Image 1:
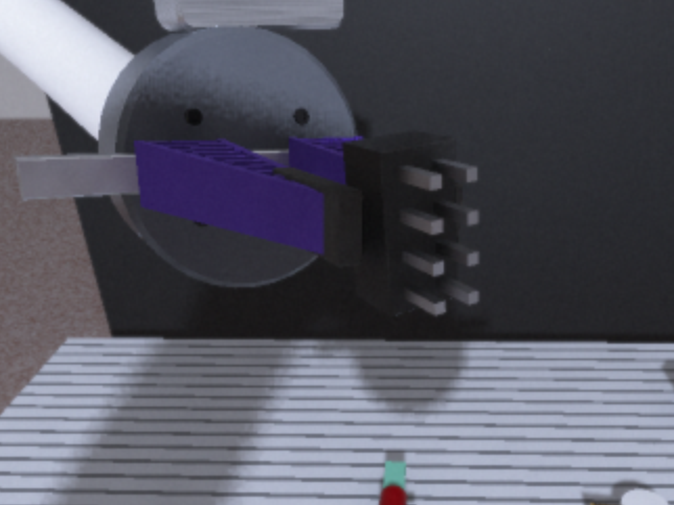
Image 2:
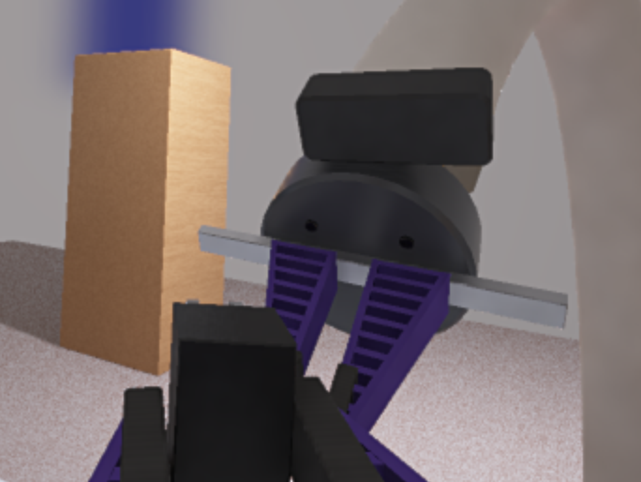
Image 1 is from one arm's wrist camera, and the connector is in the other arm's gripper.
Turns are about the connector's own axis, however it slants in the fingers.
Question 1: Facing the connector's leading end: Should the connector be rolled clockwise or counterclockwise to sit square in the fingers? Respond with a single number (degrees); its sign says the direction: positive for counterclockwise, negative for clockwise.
-7
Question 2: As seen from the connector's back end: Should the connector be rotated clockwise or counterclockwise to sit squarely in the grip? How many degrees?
counterclockwise, 7°
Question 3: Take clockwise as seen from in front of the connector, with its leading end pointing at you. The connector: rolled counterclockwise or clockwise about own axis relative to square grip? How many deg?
counterclockwise, 7°
